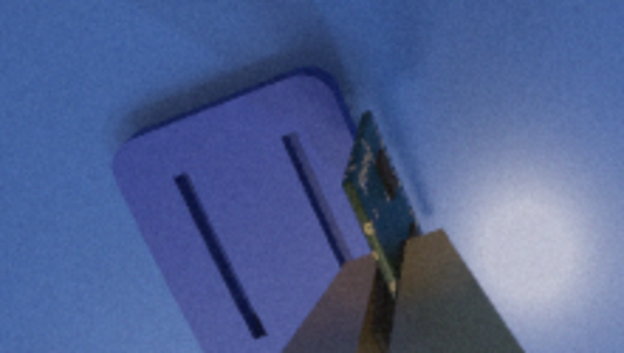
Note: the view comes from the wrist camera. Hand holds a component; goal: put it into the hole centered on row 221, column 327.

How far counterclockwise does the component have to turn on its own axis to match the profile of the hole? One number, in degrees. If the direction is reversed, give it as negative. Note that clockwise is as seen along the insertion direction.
0

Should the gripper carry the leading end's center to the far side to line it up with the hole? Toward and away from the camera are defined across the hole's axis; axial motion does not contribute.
yes

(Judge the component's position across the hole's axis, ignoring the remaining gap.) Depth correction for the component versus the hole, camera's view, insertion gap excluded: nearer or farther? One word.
farther

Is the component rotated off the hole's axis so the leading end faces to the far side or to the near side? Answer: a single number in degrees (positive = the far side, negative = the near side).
0

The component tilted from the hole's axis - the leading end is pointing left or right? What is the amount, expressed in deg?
0°
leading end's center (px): [404, 200]
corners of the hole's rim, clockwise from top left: [280, 136], [295, 131], [373, 300], [358, 305]
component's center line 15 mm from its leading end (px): [402, 232]
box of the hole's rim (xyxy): [280, 131, 373, 305]
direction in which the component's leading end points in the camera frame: [-0.05, -0.18, 0.98]
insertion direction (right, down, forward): [-0.05, -0.18, 0.98]
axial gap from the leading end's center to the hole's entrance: 8 mm
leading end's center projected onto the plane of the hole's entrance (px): [405, 186]
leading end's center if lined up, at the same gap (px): [322, 237]
